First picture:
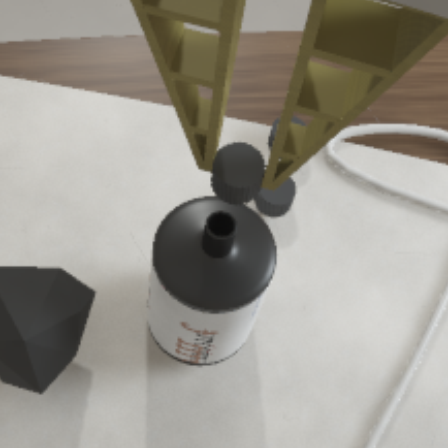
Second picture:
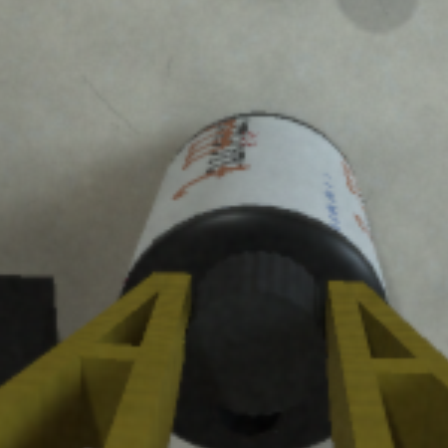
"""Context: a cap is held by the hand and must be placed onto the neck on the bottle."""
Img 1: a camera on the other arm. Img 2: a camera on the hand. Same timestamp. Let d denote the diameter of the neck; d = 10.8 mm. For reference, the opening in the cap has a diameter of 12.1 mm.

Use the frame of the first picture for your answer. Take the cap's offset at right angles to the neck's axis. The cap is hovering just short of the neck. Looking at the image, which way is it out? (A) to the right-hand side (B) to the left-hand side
A
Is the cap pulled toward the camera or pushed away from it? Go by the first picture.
pushed
